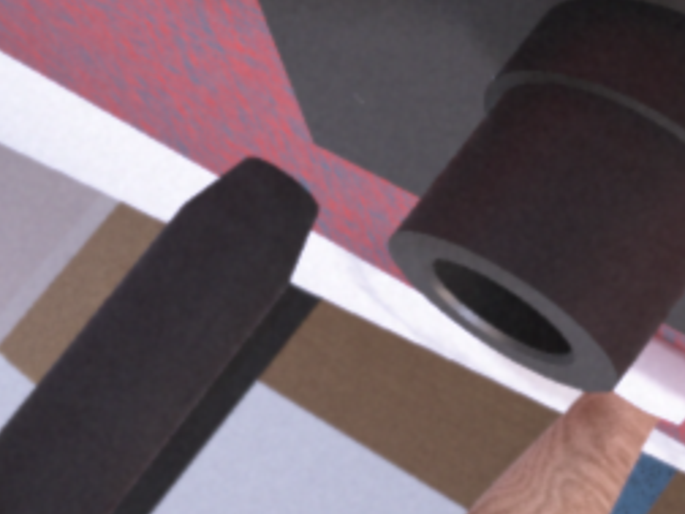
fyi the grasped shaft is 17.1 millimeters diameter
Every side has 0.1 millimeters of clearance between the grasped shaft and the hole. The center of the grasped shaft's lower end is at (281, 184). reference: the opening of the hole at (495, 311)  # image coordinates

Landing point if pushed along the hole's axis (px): (282, 183)
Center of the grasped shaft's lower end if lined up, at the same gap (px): (494, 313)

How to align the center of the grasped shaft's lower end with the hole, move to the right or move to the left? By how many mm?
29 mm right
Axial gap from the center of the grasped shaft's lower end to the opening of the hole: 0 mm
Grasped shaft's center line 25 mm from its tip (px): (166, 329)

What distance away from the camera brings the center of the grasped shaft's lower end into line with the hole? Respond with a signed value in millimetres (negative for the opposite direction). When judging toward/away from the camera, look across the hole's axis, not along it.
-8

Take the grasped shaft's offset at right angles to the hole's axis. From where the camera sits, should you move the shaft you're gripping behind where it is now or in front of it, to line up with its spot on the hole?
In front
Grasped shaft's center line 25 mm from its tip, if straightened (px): (164, 328)
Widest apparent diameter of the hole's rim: 164 px
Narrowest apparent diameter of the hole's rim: 44 px
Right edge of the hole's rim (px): (563, 359)
